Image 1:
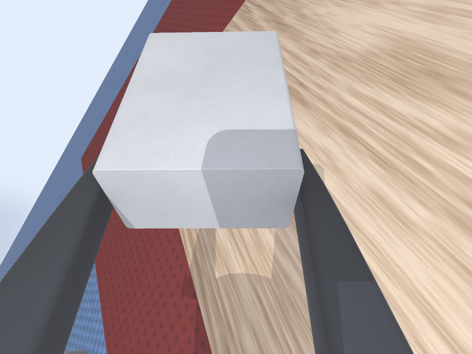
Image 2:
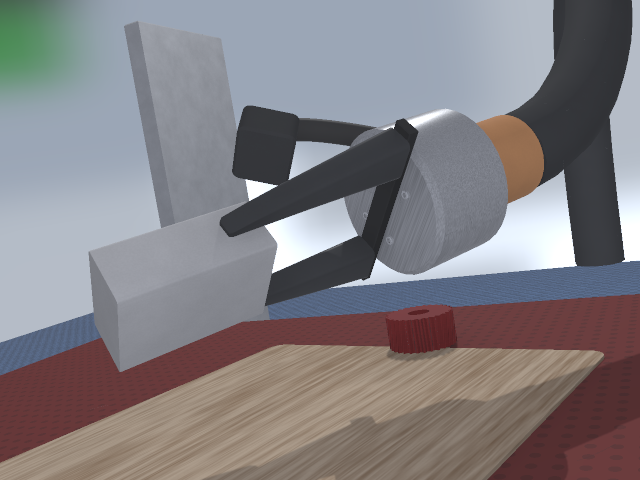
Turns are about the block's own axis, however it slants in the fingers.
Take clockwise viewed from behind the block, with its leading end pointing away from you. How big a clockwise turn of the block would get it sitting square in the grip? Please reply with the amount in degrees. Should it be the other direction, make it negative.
2.1
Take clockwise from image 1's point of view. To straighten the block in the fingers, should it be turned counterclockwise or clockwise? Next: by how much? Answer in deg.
Clockwise, 2.1 degrees
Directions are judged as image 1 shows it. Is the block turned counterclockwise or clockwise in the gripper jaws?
Counterclockwise
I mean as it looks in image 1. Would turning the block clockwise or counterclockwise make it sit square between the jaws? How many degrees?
Clockwise, 2.1 degrees
